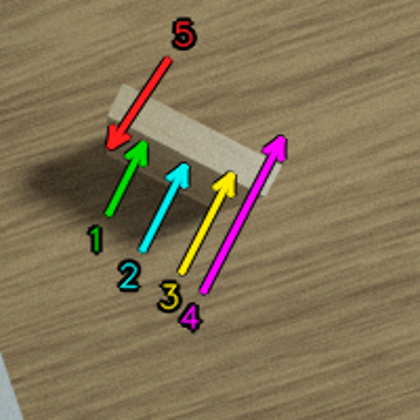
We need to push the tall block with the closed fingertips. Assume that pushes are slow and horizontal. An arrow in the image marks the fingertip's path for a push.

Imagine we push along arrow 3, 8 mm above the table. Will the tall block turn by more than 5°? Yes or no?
Yes
